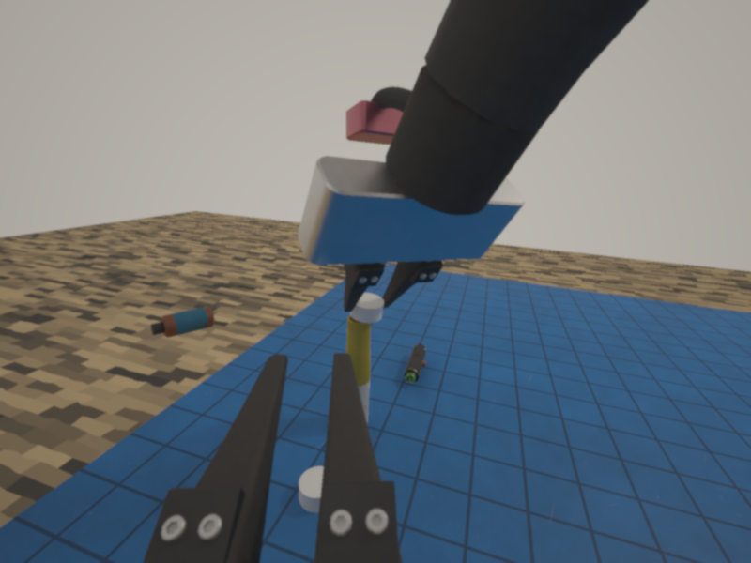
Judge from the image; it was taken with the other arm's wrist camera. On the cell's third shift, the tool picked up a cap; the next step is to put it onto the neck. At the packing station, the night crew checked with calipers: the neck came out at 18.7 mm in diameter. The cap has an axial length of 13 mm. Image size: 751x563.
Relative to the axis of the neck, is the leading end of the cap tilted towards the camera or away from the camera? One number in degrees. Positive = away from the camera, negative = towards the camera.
8
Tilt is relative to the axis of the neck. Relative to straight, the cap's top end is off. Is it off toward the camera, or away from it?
toward
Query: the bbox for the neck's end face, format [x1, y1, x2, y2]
[347, 313, 371, 323]
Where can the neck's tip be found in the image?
(359, 318)
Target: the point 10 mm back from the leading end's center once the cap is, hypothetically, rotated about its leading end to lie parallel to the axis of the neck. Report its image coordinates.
(366, 302)
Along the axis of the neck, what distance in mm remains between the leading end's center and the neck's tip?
4.7 mm
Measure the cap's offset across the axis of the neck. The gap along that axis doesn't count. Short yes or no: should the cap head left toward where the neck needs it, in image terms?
Yes
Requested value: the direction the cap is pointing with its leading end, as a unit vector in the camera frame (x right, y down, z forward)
[-0.14, 0.89, 0.43]
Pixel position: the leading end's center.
(365, 314)
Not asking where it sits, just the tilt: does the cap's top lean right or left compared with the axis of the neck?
Right
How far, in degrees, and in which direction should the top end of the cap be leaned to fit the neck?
5° to the left
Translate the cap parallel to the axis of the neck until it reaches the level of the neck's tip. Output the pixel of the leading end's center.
(365, 320)
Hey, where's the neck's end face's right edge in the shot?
(371, 318)
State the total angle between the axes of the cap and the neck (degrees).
9 deg
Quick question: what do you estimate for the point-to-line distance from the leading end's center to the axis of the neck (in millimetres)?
5.5 mm
